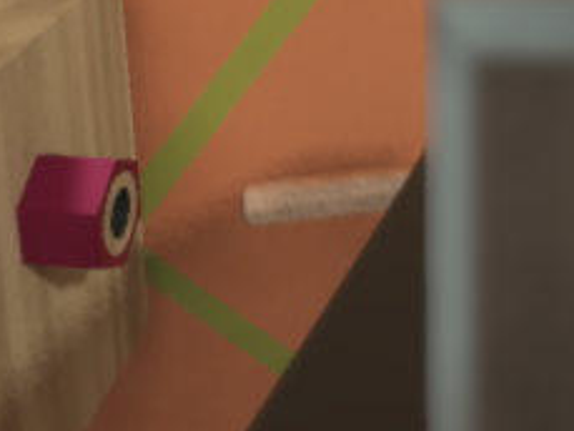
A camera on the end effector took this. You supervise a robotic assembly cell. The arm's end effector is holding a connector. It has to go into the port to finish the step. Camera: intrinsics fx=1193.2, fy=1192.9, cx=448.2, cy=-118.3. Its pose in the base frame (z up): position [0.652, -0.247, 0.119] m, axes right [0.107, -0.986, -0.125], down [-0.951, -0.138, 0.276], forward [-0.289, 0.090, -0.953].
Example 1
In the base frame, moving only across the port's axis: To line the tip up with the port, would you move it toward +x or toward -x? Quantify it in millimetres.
-x, 1.0 mm
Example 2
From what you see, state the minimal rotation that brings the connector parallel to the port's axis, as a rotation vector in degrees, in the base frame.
[0, 0, -12]
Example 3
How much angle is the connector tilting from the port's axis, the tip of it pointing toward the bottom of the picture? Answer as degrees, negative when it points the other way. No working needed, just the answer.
10
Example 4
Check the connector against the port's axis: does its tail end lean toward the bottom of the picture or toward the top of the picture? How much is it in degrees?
Up, 10°
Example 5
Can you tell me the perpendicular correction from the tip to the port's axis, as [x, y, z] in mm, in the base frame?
[-1.0, -0.1, 1.1]
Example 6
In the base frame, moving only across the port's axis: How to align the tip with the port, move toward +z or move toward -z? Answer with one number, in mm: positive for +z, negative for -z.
1.1
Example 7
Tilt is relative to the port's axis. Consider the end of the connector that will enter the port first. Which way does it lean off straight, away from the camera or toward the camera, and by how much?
Away from the camera, 6°
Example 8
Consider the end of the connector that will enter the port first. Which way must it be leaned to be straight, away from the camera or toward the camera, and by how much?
Toward the camera, 6°
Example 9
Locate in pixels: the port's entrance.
[120, 213]
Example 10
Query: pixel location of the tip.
[246, 205]
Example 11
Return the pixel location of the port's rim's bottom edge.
[116, 239]
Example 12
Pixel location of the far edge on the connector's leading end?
[252, 205]
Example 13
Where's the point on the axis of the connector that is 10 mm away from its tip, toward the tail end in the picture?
[350, 193]
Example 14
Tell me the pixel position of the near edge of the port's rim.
[110, 212]
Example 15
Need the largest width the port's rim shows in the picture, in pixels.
54 px
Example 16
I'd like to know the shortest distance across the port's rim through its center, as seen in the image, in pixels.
19 px
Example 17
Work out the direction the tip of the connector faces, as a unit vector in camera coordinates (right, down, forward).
[-0.97, 0.16, 0.18]
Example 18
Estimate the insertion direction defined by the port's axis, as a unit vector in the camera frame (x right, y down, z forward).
[-0.99, -0.03, 0.12]
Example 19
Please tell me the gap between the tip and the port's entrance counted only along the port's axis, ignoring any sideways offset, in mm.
11.7 mm
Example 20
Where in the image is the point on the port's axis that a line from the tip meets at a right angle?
[243, 221]
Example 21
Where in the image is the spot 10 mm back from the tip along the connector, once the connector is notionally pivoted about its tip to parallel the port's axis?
[353, 212]
